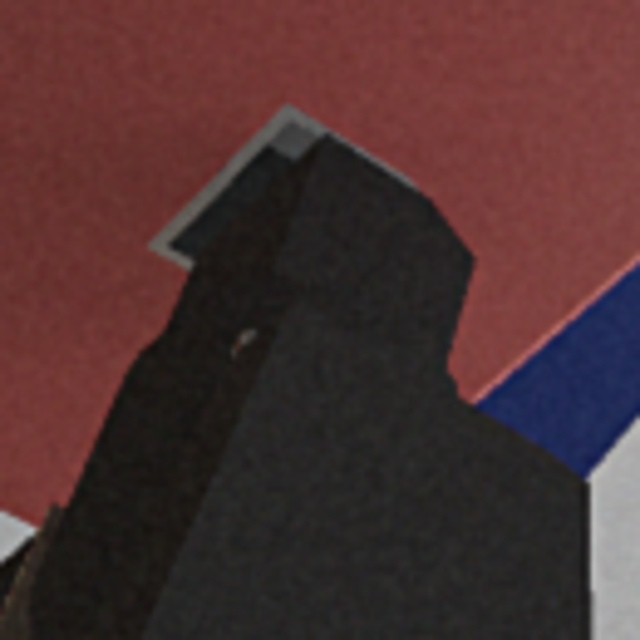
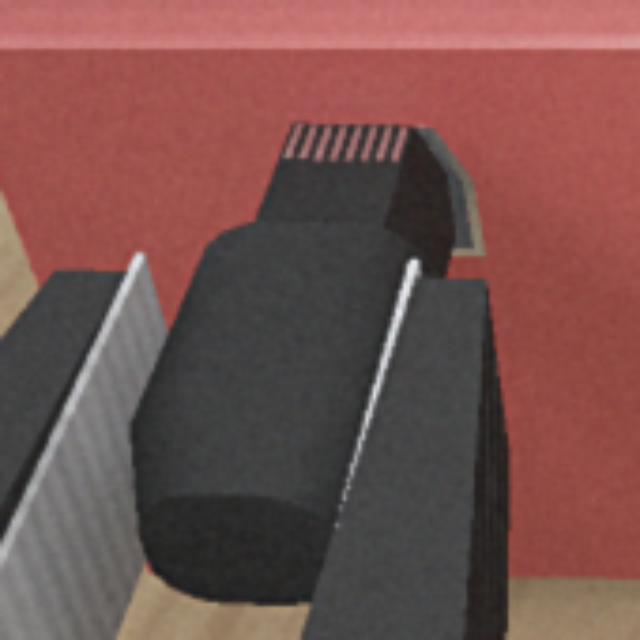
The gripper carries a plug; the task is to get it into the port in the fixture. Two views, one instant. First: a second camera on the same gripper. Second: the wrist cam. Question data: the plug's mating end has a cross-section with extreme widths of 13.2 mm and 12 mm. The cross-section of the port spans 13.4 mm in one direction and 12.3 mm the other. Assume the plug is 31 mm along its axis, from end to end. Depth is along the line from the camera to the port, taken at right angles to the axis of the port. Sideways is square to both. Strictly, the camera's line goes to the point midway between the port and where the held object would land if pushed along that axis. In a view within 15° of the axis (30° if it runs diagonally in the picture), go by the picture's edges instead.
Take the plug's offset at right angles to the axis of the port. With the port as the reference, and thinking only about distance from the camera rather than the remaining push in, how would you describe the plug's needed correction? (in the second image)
Further from the camera
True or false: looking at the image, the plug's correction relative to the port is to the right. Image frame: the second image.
True
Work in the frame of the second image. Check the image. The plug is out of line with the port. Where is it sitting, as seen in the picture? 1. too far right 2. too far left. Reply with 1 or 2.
2
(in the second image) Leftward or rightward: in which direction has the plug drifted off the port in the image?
Leftward
